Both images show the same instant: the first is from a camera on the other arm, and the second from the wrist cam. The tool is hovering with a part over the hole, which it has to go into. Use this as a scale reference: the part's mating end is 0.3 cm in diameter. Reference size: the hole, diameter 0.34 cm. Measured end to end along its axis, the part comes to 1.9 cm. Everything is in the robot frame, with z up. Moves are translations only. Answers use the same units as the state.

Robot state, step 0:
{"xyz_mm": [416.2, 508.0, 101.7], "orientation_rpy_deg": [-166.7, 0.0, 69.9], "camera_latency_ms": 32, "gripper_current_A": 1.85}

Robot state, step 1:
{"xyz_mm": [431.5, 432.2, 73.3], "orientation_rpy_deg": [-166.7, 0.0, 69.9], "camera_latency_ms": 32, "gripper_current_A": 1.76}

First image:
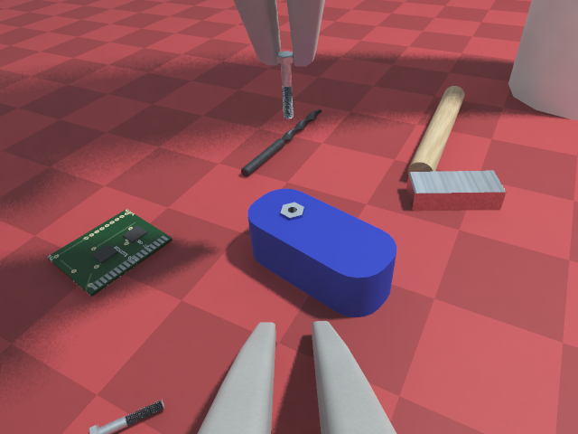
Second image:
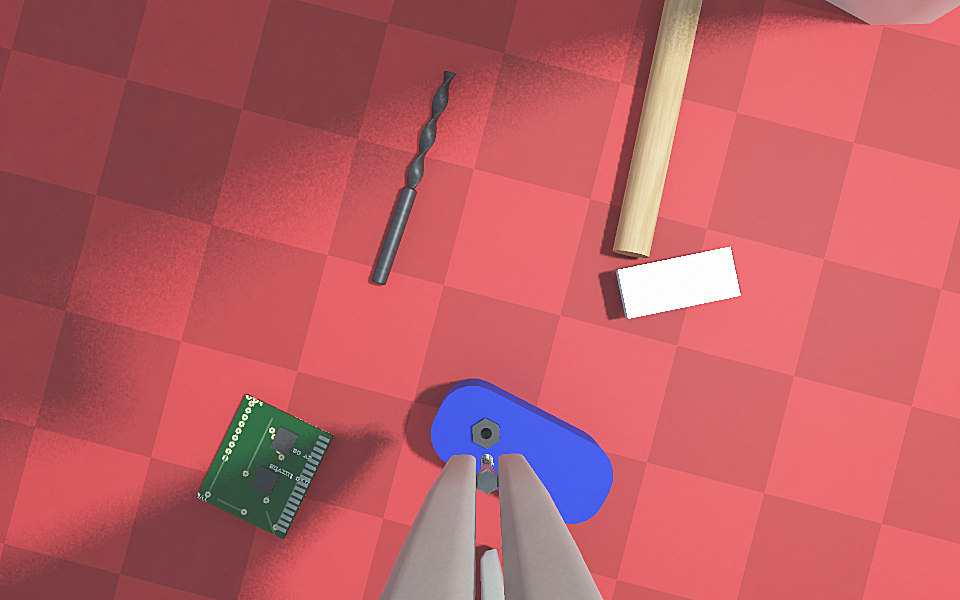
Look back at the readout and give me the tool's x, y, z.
[431.5, 432.2, 73.3]
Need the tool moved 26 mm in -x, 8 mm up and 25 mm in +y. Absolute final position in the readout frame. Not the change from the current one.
[405.5, 457.2, 81.3]
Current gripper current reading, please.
1.76 A
